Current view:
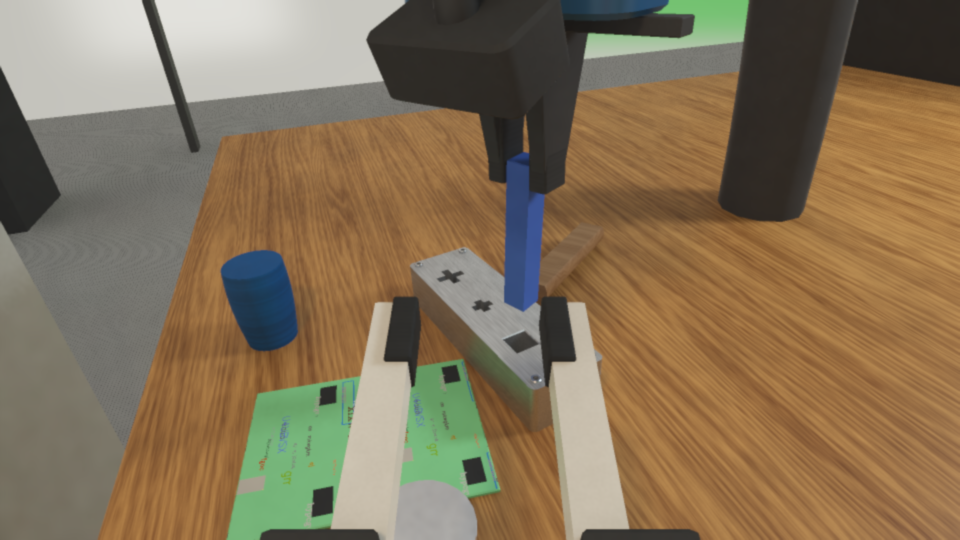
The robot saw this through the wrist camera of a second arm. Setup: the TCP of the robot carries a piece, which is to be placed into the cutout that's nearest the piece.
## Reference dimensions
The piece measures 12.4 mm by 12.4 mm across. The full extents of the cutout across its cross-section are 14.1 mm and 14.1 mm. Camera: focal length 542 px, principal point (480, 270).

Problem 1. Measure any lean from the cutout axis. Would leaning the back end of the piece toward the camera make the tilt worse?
Yes
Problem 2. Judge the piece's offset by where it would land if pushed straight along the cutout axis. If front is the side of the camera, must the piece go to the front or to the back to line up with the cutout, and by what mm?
To the front, 1.8 mm.
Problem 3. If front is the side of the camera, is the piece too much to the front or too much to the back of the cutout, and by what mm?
Too much to the back, 1.8 mm.
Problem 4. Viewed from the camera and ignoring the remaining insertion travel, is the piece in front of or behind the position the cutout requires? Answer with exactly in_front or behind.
behind
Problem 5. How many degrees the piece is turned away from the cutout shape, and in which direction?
19° counterclockwise
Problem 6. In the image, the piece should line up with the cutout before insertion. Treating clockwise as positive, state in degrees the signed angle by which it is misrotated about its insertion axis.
-19°
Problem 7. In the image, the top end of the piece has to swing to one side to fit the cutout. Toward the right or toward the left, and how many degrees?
Toward the left, 2°
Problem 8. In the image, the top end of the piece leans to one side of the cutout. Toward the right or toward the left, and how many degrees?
Toward the right, 2°
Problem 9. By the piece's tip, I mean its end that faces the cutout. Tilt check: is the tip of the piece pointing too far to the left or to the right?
left
